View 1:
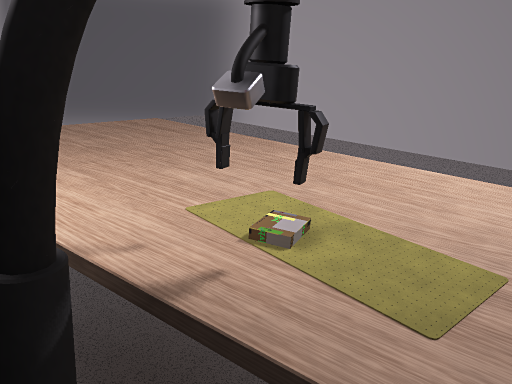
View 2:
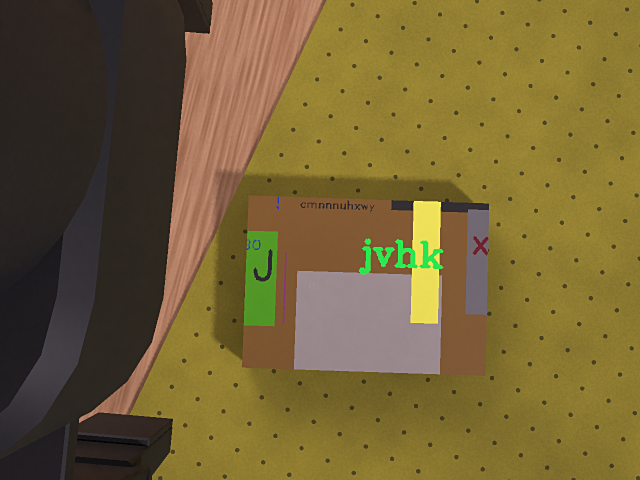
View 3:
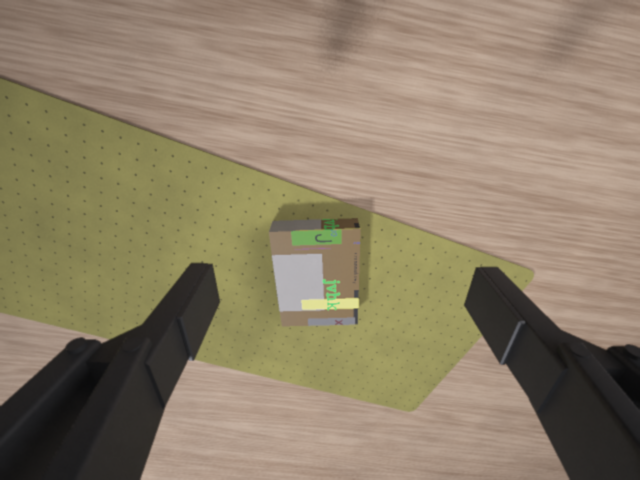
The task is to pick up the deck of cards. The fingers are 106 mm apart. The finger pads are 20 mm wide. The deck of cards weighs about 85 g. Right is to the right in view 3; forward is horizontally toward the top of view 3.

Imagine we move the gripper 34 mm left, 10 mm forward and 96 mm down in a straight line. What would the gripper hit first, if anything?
Nothing
